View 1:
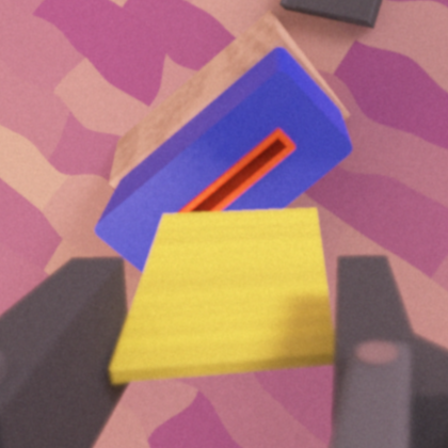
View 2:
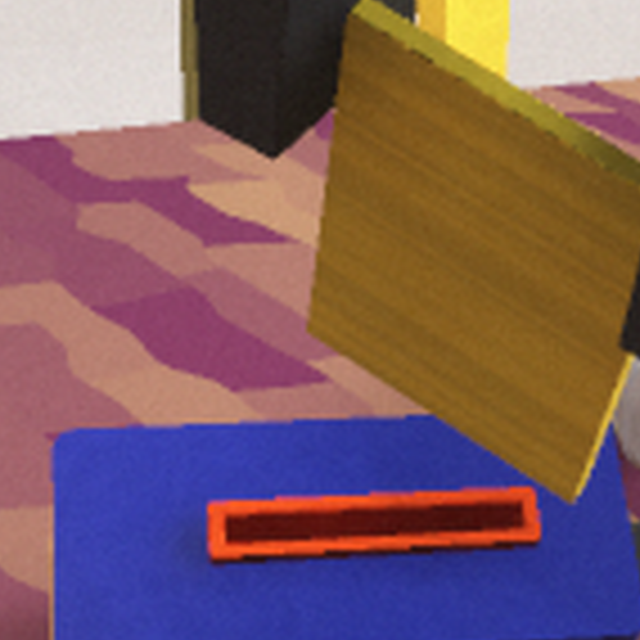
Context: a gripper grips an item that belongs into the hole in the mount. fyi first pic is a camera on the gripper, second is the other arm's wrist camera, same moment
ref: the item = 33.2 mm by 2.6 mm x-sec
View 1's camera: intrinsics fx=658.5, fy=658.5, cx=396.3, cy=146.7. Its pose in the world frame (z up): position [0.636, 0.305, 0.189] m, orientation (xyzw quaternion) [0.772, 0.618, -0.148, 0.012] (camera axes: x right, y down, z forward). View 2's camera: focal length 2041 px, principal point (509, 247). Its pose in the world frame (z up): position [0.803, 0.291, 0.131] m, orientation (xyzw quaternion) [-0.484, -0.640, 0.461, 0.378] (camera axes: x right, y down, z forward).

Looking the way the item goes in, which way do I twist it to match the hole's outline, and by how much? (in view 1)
Counterclockwise, 41°
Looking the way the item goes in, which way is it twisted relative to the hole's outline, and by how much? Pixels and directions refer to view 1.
Clockwise, 41°
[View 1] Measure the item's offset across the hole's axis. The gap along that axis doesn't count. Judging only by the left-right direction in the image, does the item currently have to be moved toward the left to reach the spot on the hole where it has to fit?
Yes
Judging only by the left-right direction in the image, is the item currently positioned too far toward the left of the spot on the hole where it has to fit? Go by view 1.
No
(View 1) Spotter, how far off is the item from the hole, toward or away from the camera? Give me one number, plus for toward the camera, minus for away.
+3.4 mm
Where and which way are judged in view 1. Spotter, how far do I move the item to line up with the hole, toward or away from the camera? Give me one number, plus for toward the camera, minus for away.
-3.4 mm
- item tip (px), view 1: (241, 215)
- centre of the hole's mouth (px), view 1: (232, 184)
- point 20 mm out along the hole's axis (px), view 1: (228, 219)
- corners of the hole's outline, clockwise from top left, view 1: (178, 221), (278, 138), (287, 147), (188, 229)
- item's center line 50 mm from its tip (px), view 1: (227, 361)
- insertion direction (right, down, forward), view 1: [-0.18, -0.35, 0.92]
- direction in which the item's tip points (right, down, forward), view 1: [-0.17, -0.35, 0.92]
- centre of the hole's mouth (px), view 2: (376, 521)
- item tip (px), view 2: (443, 409)
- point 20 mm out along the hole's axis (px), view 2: (396, 434)
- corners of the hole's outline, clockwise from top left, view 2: (223, 514), (522, 500), (526, 527), (225, 542)
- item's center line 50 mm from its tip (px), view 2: (517, 111)
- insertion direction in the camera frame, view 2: [-0.16, 0.56, 0.81]
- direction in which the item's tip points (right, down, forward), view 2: [-0.15, 0.56, 0.81]
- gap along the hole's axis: 24.6 mm
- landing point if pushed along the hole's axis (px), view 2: (415, 517)
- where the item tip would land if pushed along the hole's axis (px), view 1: (245, 173)
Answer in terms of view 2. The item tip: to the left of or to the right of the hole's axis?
right
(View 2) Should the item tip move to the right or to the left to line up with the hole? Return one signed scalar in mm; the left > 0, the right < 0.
4.2
